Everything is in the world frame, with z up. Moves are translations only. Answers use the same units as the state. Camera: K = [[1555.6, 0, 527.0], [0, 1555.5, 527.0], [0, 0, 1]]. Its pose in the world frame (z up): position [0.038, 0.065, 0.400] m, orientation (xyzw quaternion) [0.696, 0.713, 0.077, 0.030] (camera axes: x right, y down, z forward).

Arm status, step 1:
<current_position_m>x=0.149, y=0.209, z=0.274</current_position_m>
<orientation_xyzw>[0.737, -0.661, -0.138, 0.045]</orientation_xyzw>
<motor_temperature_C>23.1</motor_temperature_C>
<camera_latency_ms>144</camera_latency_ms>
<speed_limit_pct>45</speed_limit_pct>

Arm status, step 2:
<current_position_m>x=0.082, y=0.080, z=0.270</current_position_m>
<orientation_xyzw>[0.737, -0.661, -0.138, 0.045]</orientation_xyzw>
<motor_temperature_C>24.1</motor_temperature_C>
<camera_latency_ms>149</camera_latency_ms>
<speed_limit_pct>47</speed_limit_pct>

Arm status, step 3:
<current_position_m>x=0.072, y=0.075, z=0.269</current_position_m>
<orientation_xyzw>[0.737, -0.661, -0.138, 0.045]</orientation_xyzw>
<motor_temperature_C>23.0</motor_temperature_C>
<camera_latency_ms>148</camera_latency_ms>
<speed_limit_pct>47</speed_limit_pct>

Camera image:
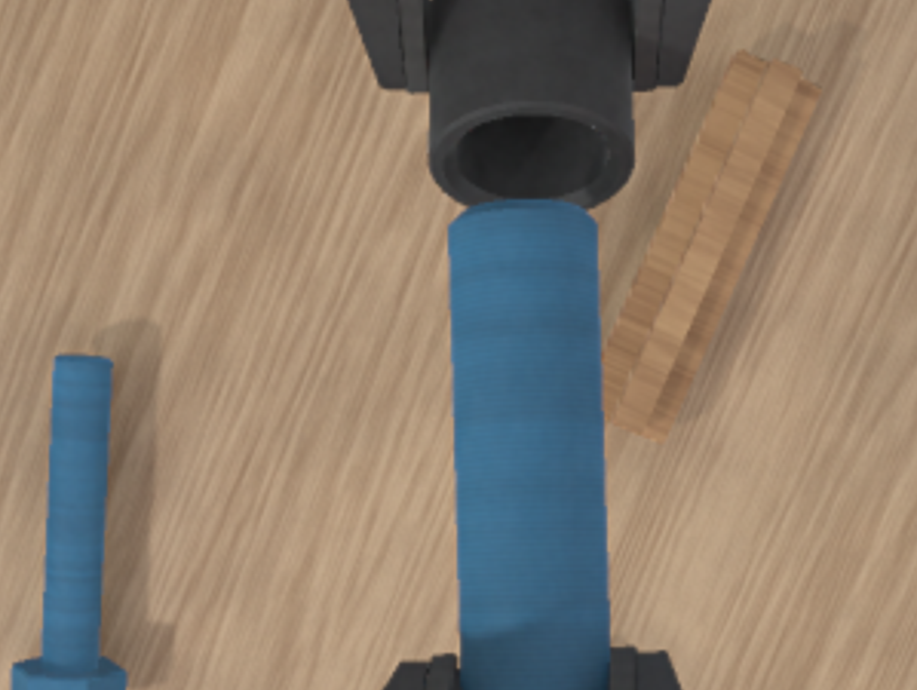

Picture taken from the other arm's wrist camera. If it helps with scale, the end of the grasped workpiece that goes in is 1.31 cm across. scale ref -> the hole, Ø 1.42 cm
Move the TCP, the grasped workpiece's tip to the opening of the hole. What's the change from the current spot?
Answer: x=-0.005, y=0.001, z=-0.008
